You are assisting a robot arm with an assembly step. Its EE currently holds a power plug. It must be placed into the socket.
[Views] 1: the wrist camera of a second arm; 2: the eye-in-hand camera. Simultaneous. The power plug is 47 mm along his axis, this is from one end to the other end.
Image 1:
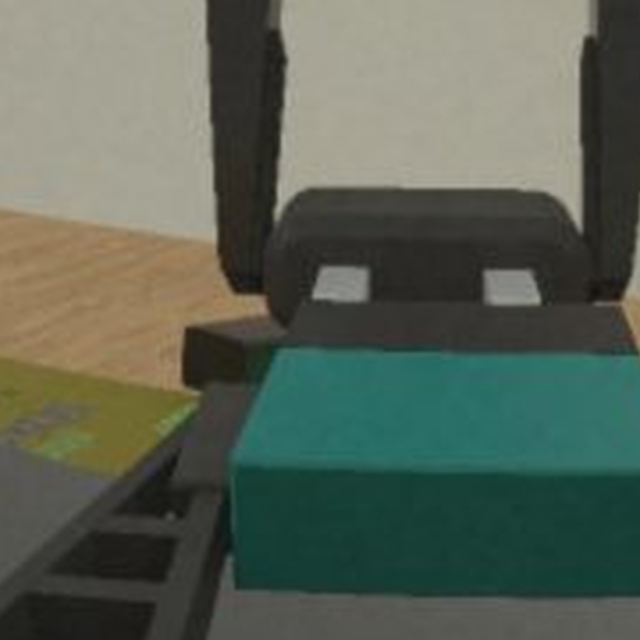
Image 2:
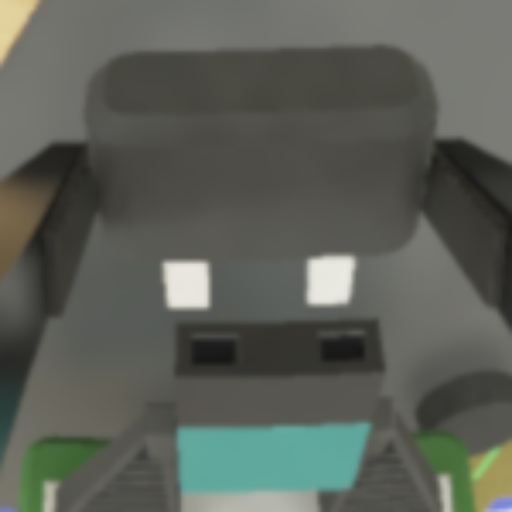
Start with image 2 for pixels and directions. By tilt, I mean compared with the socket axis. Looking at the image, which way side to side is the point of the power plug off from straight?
Right
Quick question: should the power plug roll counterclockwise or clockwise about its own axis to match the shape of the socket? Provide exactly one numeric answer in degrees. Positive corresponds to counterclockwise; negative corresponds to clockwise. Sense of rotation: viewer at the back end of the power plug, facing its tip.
0
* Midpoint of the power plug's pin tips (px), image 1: (426, 316)
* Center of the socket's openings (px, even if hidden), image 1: (460, 351)
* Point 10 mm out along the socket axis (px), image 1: (461, 328)
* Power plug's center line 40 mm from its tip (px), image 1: (426, 250)
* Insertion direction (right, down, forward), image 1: [0.02, 0.07, -1.00]
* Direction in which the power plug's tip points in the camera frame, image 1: [0.05, 0.06, -1.00]
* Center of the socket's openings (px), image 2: (279, 348)
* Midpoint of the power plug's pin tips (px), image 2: (258, 298)
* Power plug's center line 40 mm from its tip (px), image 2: (260, 121)
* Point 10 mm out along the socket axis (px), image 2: (283, 317)
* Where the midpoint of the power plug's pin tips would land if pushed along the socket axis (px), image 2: (254, 348)
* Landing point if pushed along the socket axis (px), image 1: (422, 351)
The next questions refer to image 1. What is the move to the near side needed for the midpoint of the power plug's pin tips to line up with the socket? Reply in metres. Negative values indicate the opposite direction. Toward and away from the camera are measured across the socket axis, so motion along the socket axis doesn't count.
0.0003
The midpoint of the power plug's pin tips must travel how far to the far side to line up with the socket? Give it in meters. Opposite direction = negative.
-0.0003
